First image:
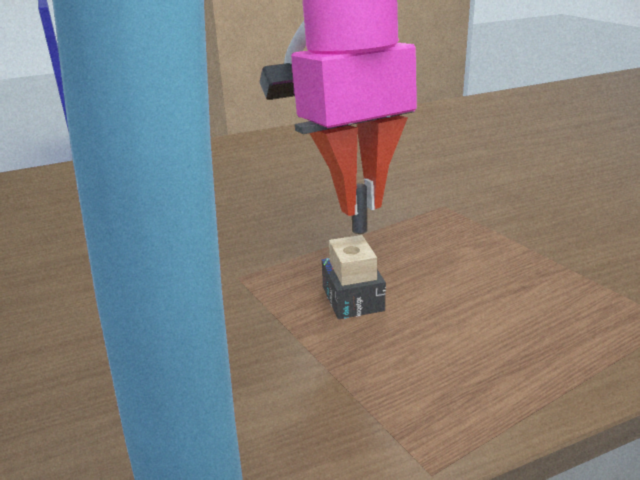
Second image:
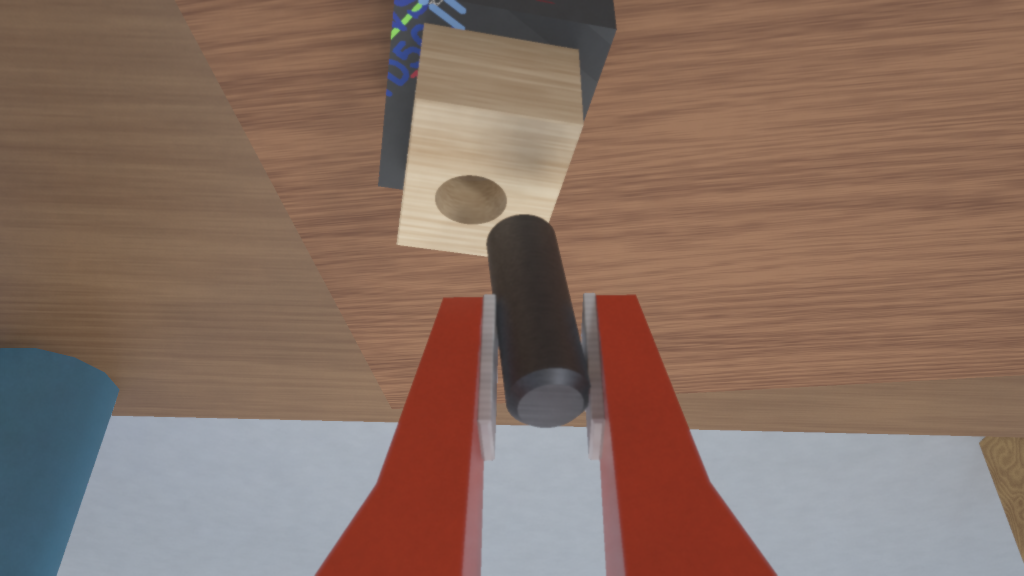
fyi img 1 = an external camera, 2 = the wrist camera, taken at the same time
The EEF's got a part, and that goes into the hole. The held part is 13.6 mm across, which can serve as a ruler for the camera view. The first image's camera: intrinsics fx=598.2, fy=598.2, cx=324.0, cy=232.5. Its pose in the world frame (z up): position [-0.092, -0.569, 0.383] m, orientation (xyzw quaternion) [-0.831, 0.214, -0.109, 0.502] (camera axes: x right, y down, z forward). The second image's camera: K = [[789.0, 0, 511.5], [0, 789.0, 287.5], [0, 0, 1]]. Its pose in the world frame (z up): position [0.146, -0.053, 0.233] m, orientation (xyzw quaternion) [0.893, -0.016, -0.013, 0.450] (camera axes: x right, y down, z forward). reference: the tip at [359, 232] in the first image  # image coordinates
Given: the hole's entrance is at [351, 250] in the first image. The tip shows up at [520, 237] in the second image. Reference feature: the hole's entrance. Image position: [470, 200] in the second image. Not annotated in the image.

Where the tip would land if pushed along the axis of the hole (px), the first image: [359, 245]
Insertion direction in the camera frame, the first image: [0.03, 0.88, 0.47]

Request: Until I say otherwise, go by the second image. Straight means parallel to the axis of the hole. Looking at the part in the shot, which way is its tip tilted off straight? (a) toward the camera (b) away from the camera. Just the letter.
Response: b
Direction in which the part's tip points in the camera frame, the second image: [-0.10, -0.66, 0.75]
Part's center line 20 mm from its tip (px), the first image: [359, 210]
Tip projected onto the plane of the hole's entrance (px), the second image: [520, 188]
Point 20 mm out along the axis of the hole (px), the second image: [466, 277]
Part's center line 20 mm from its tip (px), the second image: [532, 306]

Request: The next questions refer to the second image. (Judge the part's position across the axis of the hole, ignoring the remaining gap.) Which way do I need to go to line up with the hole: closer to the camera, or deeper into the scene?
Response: Deeper into the scene.

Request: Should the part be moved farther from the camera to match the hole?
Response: Yes

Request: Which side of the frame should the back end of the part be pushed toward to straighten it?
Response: Left

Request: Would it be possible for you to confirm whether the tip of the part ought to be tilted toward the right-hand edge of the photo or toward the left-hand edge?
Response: It ought to be tilted toward the right-hand edge.

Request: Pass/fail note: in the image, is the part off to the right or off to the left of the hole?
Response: Off to the right

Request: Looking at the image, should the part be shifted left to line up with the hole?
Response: Yes
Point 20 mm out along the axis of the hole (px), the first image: [351, 230]
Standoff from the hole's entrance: 13.0 mm

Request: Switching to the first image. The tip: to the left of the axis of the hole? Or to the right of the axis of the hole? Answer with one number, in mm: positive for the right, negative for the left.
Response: 7.3

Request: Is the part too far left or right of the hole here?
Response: right

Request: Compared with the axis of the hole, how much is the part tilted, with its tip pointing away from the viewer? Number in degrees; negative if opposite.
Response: -14

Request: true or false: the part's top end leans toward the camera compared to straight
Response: false
